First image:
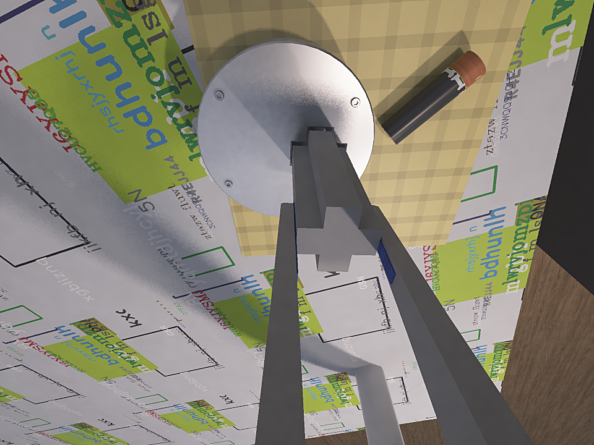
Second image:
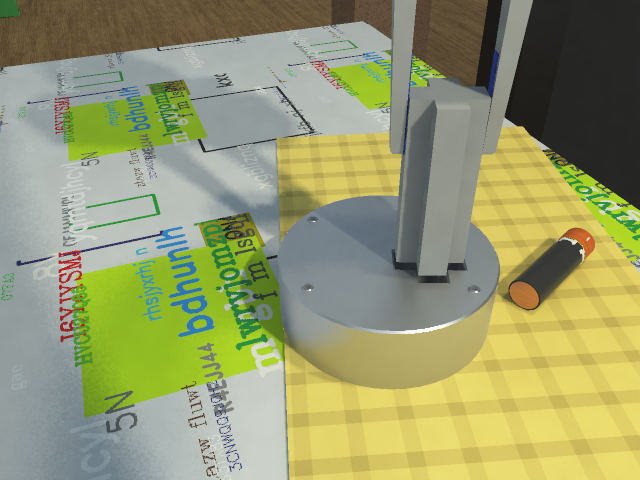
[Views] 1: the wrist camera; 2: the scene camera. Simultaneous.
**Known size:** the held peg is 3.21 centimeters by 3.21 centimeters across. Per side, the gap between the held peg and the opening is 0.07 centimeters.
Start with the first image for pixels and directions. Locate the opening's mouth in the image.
(317, 154)
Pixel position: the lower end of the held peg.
(317, 156)
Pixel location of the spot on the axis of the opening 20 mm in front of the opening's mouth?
(321, 168)
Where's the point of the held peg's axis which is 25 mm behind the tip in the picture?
(322, 174)
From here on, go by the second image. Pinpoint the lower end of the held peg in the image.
(428, 254)
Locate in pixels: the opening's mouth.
(428, 259)
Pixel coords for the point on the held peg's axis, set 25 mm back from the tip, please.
(433, 211)
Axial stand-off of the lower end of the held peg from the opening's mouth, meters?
0.0032 m
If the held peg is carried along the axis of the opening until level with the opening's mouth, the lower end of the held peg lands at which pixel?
(427, 259)
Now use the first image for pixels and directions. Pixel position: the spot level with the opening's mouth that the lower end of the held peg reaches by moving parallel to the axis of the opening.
(317, 154)
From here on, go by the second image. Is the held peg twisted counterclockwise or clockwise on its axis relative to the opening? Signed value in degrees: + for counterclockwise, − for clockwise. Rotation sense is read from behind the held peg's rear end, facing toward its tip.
0
